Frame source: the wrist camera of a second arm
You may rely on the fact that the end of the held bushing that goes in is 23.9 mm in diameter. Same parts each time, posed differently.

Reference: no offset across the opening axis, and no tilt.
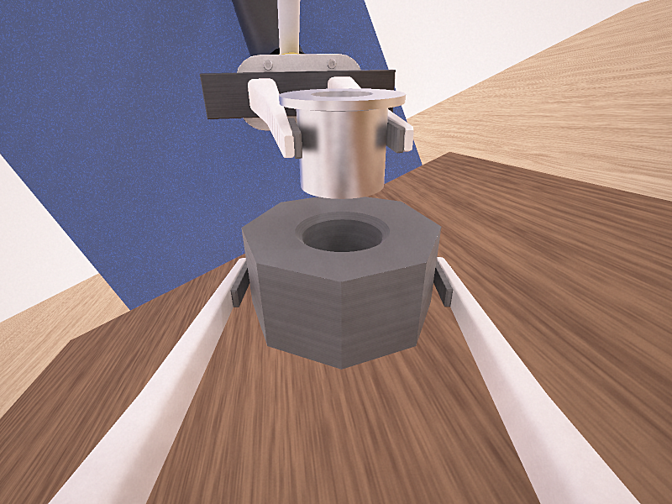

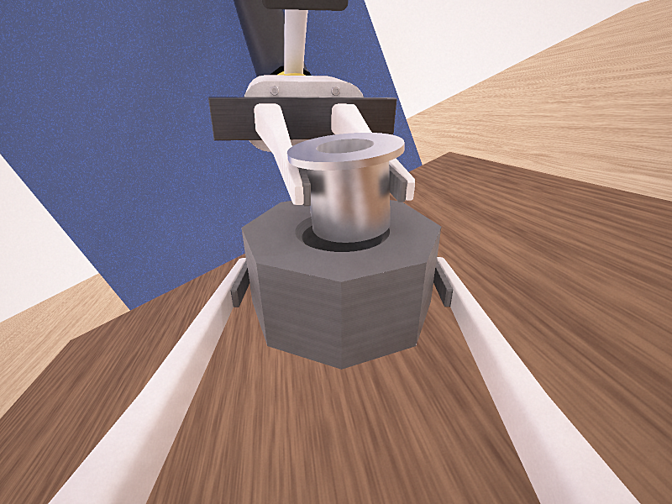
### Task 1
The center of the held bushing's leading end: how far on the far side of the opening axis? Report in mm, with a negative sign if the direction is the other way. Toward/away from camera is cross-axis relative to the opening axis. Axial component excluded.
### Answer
1.4

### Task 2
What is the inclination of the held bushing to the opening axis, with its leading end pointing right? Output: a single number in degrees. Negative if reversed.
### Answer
5

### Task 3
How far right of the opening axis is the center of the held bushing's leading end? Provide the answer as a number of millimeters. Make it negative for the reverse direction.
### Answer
2.7

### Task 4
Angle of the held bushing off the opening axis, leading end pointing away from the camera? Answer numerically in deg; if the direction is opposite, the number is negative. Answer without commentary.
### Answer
1
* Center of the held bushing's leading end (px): (351, 224)

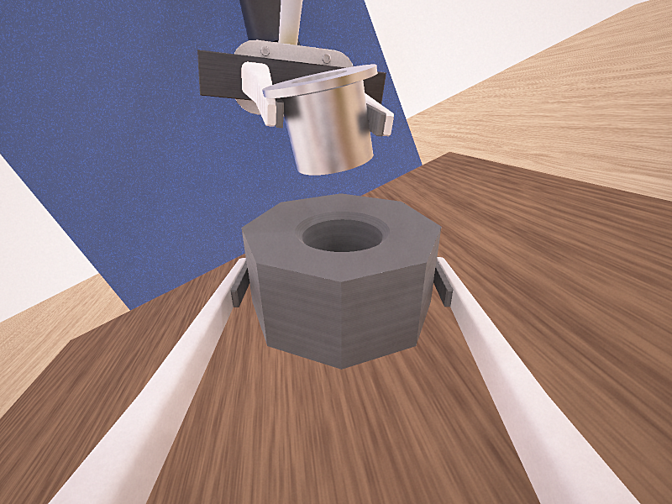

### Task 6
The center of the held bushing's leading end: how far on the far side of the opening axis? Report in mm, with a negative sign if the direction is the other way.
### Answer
11.3

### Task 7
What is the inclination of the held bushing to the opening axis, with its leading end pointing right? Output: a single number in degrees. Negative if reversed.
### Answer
10

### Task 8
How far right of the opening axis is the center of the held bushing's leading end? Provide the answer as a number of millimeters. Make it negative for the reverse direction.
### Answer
-2.1

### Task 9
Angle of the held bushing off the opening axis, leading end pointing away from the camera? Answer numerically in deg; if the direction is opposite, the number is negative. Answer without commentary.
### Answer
1
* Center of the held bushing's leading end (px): (334, 161)

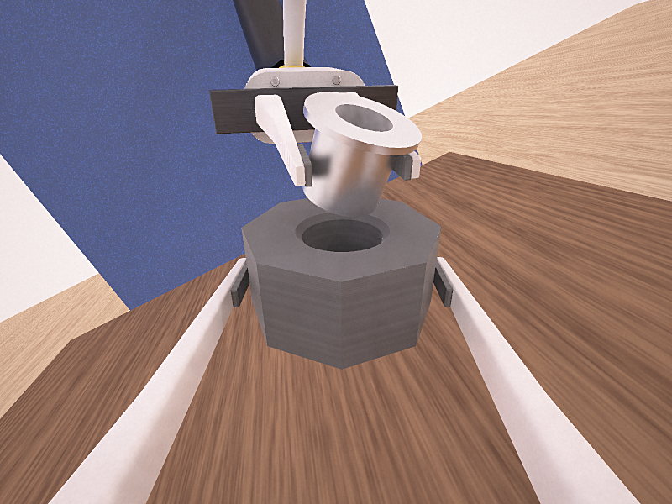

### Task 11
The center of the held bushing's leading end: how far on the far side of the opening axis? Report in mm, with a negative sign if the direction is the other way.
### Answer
5.4

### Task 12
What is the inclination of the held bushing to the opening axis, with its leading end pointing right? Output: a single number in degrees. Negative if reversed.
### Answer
-15

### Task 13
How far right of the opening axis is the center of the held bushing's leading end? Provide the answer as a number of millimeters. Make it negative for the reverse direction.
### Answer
-0.5

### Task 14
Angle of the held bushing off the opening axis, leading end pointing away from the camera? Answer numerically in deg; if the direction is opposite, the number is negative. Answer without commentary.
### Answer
12
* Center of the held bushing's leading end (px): (340, 193)

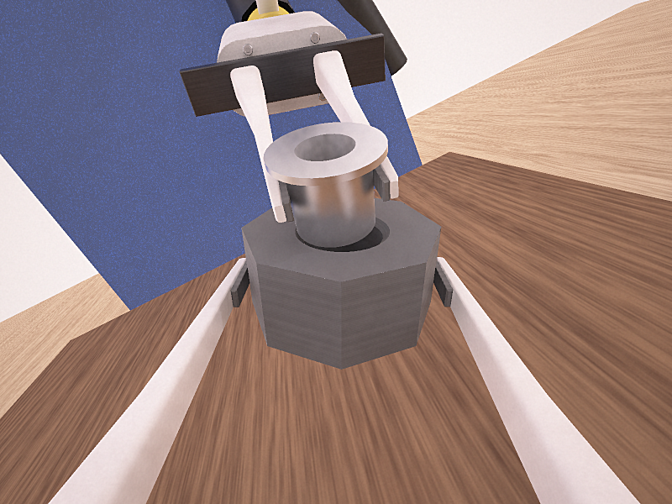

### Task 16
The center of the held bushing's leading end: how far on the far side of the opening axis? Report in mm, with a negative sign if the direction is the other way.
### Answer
-0.8

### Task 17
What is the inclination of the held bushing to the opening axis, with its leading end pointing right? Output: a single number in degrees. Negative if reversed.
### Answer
6

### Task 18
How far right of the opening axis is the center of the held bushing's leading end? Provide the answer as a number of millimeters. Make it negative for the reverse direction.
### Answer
-2.0

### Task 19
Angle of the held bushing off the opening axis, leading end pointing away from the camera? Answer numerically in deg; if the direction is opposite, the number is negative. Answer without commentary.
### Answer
12
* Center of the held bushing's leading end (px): (335, 221)
